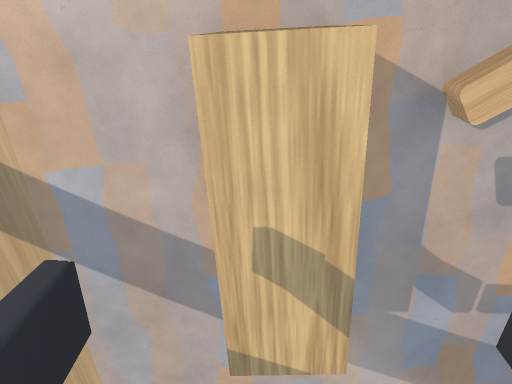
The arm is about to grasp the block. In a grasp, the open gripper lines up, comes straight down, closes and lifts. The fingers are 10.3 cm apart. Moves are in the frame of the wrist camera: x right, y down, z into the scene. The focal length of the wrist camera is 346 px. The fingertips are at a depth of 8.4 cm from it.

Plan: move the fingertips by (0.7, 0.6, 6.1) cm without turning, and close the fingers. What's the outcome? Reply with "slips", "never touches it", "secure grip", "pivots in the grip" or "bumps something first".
never touches it

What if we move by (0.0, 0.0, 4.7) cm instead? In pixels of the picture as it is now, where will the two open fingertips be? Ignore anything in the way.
(145, 260) and (418, 269)

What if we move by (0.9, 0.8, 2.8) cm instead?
(155, 297) and (475, 308)
